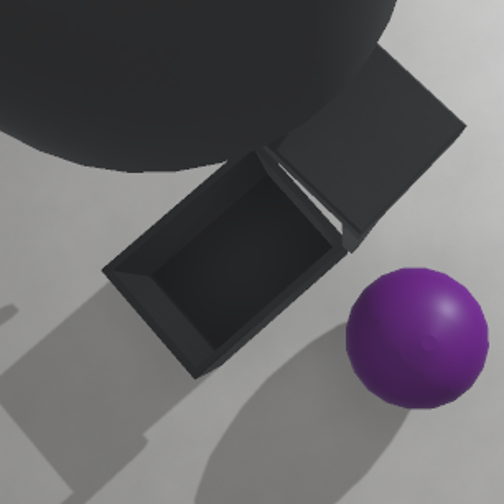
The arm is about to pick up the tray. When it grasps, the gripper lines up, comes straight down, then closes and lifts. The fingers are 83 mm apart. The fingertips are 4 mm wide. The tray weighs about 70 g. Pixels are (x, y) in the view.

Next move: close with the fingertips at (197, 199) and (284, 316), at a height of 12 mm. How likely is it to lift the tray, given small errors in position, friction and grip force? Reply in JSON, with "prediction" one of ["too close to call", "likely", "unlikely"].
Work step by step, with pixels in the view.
Way in: clear.
The fingers overlap it by 35 mm from their tips.
Width at the pads: 70 mm
Once gripped, the pads press on it about 5° from head-on.
Weight: about 70 g
Center of mass: (238, 262), 2 mm horizontally from the middle of where it's gripped
The pads can hold that.
Answer: {"prediction": "likely"}
